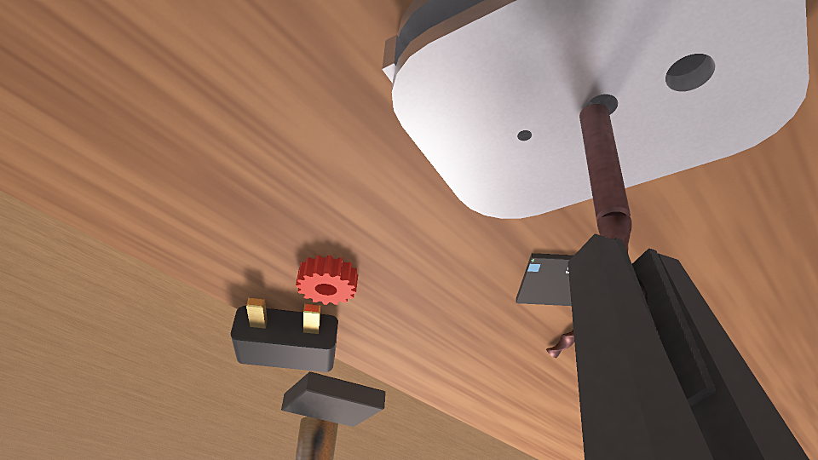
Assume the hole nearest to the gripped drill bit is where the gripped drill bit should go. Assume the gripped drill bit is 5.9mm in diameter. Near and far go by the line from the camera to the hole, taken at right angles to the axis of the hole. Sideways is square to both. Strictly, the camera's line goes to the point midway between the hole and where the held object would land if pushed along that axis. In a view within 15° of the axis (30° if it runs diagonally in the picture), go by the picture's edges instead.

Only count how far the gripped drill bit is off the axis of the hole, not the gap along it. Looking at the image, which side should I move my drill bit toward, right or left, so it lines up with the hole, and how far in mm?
Right, 2 mm
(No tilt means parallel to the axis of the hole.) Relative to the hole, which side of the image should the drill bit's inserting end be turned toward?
Left
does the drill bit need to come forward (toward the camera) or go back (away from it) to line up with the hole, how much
forward, 1 mm
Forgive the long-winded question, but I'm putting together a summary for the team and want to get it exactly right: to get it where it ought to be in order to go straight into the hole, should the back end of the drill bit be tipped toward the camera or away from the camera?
Toward
